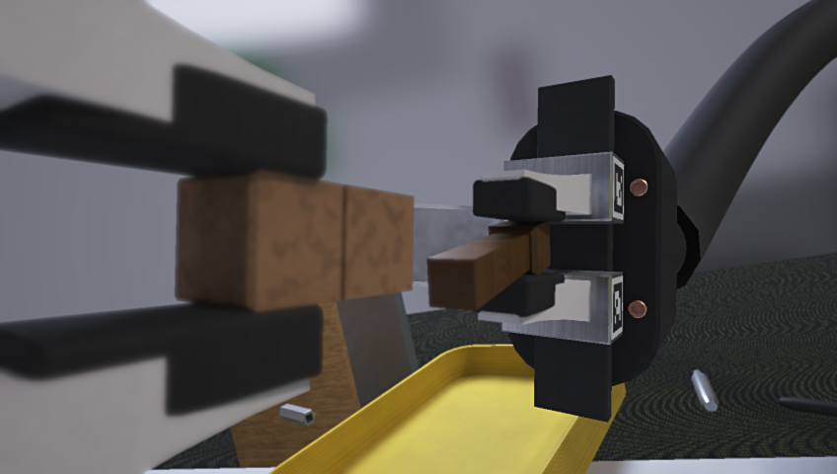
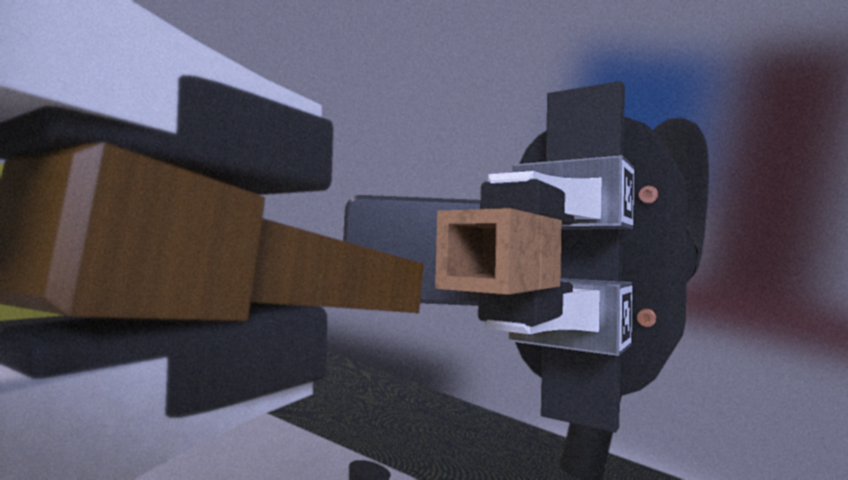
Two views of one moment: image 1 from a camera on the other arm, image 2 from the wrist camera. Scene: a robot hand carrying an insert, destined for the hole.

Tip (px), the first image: [450, 284]
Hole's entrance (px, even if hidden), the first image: [376, 242]
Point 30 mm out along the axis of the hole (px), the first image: [469, 244]
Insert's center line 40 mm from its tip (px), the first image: [518, 247]
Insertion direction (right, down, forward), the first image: [-0.55, -0.02, -0.84]
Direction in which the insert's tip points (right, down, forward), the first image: [-0.44, 0.12, -0.89]
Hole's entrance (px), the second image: [471, 250]
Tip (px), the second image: [400, 286]
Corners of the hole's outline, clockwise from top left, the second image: [448, 223], [496, 222], [495, 278], [447, 276]
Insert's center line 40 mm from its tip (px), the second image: [161, 246]
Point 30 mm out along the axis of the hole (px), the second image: [341, 245]
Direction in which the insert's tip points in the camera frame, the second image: [0.44, 0.17, 0.88]
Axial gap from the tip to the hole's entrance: 7 mm
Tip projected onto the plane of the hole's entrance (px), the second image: [425, 284]
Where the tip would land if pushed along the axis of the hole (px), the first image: [424, 287]
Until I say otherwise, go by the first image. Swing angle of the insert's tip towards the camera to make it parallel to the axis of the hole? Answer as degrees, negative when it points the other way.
-6
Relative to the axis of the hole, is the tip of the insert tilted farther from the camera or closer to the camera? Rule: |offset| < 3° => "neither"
Closer
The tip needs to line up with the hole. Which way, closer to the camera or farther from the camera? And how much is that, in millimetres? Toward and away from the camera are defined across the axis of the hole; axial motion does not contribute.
Farther, 8 mm
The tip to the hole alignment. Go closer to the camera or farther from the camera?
Farther
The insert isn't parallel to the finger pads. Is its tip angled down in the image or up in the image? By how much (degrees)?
Down, 8°
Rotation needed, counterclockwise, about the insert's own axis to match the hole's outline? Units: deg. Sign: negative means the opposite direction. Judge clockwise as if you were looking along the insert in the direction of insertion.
0
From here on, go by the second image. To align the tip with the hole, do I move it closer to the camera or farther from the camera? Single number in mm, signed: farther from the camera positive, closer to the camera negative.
-9
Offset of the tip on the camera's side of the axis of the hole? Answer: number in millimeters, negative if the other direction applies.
-9
